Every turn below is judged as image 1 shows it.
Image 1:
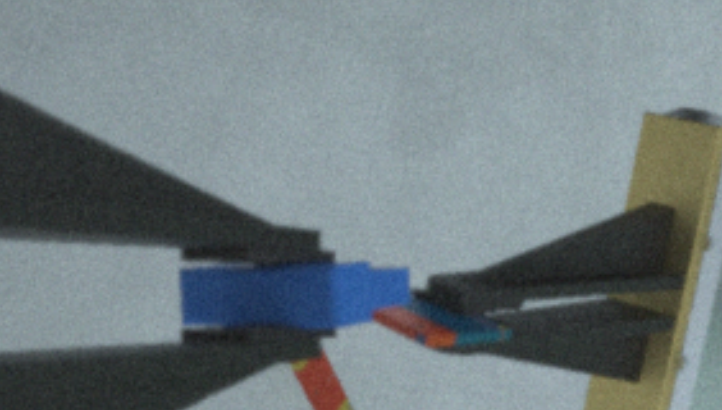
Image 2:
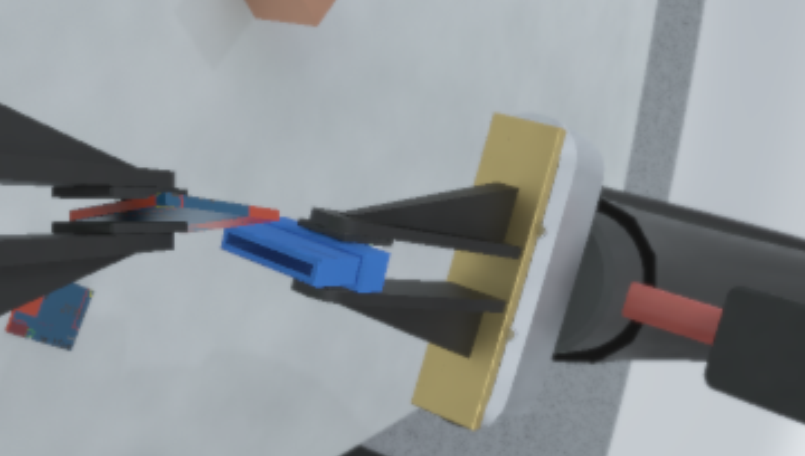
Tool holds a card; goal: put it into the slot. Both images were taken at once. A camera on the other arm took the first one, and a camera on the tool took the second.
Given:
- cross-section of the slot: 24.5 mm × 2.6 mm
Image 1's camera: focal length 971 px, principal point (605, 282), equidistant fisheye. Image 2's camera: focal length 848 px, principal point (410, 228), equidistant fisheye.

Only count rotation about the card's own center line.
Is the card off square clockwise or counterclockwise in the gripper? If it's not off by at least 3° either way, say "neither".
Clockwise
